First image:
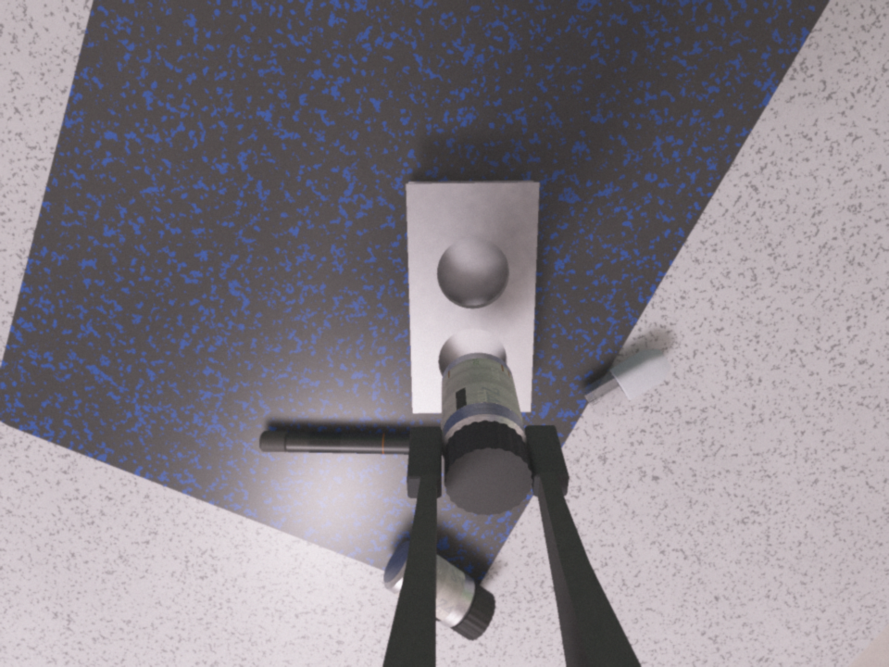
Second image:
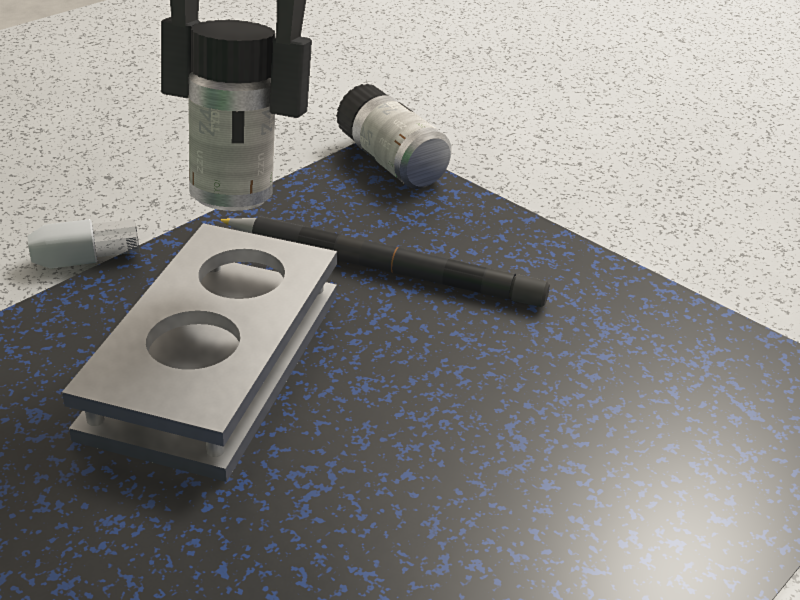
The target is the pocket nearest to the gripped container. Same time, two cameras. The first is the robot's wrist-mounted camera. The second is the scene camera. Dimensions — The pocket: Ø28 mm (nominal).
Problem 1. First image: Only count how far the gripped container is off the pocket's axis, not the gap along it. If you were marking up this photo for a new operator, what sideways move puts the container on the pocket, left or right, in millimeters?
Left, 0.6 mm
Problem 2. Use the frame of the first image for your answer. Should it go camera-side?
No.
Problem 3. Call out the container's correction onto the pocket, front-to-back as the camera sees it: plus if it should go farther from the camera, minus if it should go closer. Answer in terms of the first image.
+4.6 mm
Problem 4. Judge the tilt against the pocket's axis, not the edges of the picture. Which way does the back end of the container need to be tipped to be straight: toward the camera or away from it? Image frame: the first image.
The back end needs to be tipped toward the camera.
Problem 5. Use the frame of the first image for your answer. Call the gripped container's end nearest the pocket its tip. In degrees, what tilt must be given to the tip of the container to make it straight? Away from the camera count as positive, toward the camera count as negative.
+10°
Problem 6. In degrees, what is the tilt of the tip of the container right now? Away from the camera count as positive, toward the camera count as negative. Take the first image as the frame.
-10°
